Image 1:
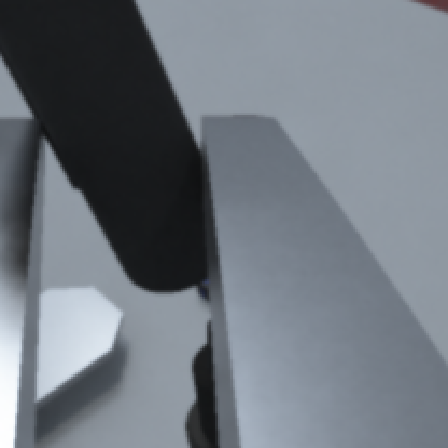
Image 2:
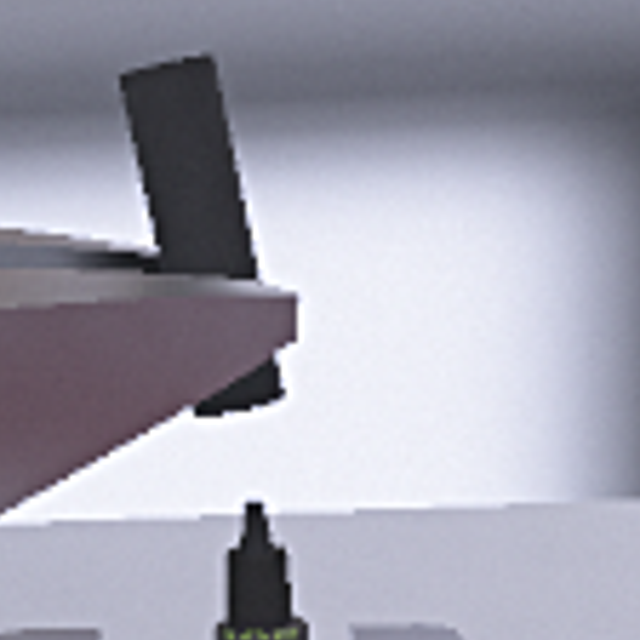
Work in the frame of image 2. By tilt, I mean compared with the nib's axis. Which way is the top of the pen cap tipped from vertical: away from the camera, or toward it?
away
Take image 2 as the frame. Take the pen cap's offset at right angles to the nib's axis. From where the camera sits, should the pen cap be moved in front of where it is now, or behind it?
in front
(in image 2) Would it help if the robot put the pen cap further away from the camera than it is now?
No
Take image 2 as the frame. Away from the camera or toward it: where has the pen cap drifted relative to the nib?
Away from it
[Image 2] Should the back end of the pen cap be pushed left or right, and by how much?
Right, 9°
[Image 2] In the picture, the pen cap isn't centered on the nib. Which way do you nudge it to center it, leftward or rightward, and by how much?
Rightward, 1.2 mm
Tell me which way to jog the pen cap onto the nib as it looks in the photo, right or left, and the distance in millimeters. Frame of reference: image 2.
Right, 1.2 millimeters
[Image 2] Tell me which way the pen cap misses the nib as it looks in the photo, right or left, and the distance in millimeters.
Left, 1.2 millimeters
